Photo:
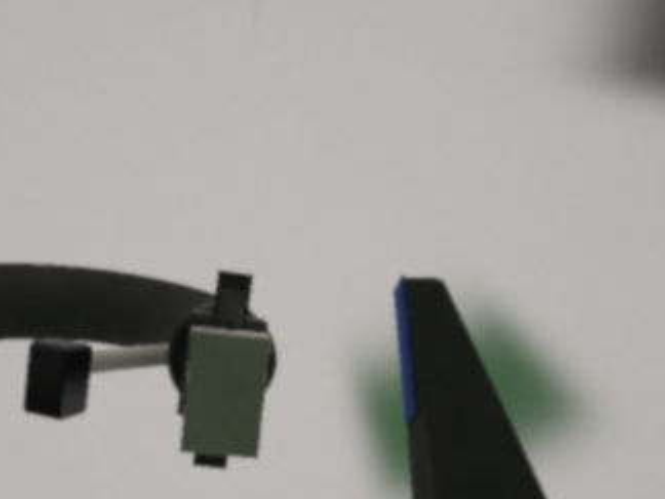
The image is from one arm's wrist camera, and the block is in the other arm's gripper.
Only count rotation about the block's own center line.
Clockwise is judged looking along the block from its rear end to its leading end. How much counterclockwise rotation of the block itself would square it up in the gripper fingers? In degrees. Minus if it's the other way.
+2
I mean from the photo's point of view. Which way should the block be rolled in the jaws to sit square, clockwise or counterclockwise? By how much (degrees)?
2° clockwise
